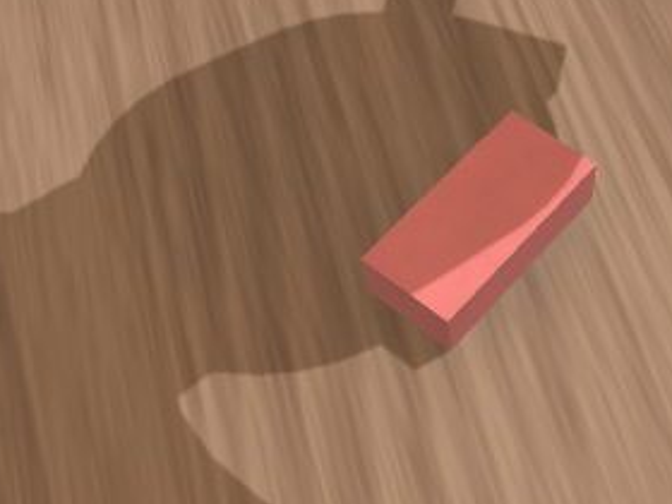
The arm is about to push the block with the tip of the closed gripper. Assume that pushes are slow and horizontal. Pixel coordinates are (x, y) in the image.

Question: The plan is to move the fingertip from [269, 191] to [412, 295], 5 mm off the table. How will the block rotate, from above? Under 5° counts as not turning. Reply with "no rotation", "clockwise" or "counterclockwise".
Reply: counterclockwise

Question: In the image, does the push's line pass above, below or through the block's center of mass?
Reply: Below it

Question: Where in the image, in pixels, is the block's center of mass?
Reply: [482, 227]

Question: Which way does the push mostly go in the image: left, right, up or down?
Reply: right
